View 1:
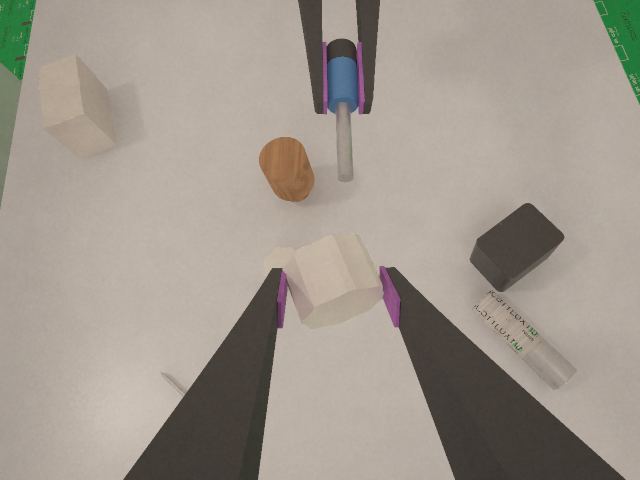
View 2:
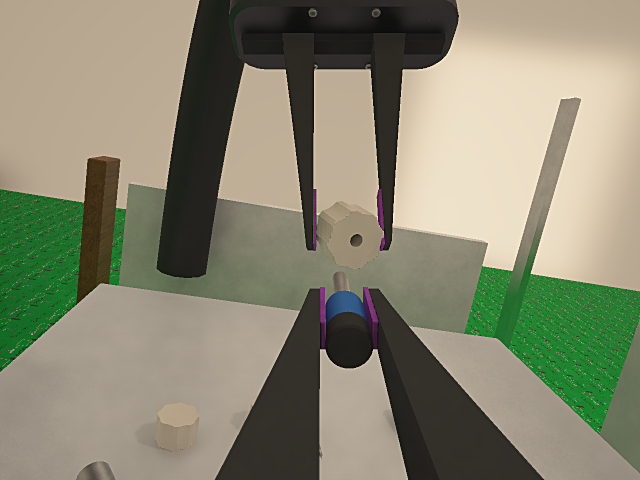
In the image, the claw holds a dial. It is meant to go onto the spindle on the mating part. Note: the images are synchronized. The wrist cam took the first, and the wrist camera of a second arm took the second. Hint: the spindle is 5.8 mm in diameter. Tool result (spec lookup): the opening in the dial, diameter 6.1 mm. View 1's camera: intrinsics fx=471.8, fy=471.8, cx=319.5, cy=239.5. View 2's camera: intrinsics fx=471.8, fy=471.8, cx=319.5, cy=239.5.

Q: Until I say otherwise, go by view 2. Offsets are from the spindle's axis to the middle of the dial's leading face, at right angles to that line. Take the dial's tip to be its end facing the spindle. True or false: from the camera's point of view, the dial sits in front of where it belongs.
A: True
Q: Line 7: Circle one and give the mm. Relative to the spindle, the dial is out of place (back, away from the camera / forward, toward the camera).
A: Forward, toward the camera, 5.3 mm
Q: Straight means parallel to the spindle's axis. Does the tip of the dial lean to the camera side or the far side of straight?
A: It leans to the far side, by 10°.
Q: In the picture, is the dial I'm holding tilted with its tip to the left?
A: No
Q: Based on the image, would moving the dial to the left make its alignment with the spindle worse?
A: No
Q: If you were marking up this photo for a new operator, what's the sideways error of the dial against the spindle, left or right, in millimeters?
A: Right, 10.2 mm
